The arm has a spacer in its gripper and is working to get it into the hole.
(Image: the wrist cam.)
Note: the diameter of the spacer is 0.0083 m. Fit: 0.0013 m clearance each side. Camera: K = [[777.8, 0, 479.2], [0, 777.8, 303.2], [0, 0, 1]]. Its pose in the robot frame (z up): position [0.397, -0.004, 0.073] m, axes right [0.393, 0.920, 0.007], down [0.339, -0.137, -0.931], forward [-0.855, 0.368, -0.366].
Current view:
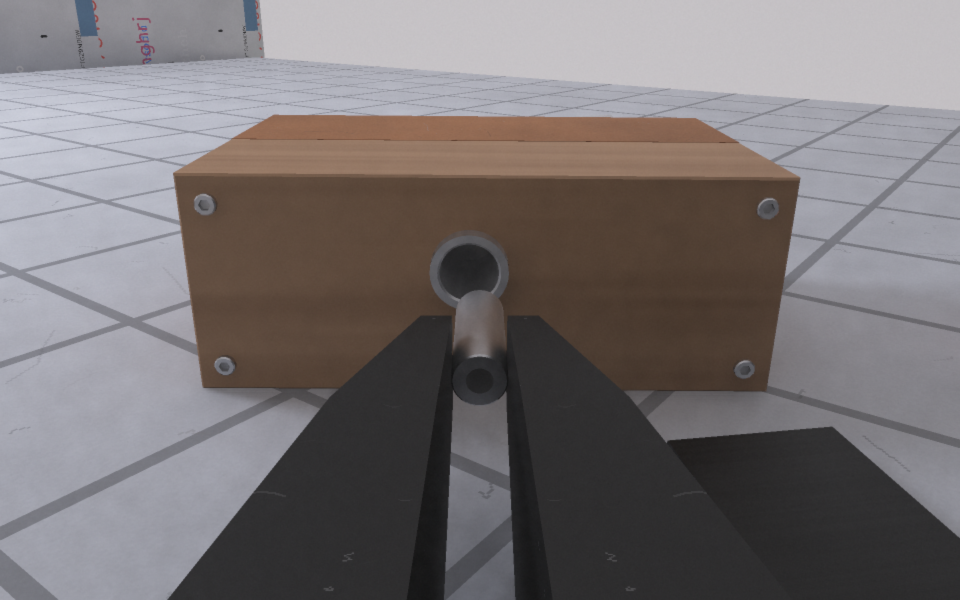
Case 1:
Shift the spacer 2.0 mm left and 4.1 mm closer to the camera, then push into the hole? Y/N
Yes. It's already straight, so go ahead.
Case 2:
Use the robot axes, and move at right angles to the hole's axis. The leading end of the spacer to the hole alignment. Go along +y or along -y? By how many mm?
1.8 mm -y
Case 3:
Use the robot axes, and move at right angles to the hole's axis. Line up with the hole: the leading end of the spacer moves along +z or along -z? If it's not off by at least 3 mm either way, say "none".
+z
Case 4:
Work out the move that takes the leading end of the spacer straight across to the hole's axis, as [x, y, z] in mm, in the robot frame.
[-0.8, -1.8, 4.1]
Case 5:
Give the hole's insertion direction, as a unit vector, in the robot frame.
[-0.92, 0.39, 0.00]
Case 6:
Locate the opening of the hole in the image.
(469, 273)
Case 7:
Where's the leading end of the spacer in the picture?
(479, 312)
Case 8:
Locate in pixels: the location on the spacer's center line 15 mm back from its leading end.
(479, 348)
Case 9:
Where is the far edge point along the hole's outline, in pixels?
(468, 301)
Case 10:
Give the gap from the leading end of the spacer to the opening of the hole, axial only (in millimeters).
8.5
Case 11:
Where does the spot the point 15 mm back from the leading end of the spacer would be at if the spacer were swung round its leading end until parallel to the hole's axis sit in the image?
(479, 348)
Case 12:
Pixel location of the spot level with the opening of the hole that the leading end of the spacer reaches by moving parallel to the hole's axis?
(479, 294)
